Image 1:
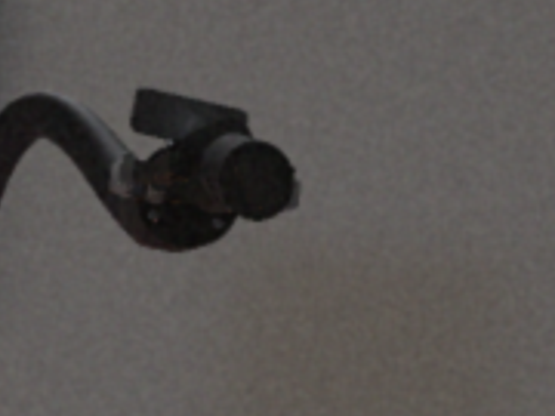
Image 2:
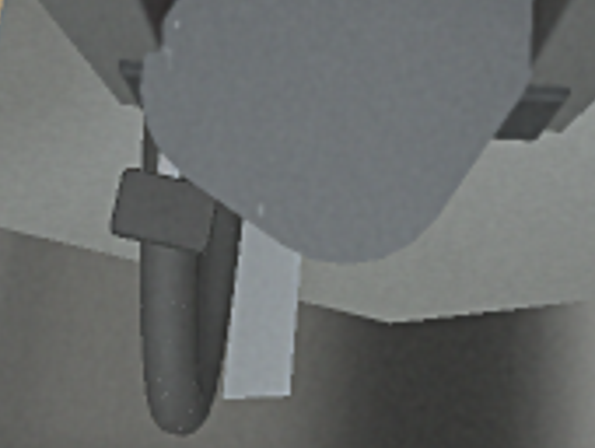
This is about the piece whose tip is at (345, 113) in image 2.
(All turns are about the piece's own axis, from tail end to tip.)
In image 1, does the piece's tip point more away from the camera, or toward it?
toward

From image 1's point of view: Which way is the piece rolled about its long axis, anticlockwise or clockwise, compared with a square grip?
anticlockwise

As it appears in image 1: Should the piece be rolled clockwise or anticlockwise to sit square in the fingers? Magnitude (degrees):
clockwise, 31°

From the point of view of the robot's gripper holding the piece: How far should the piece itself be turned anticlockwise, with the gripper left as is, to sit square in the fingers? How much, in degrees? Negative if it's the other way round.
+31
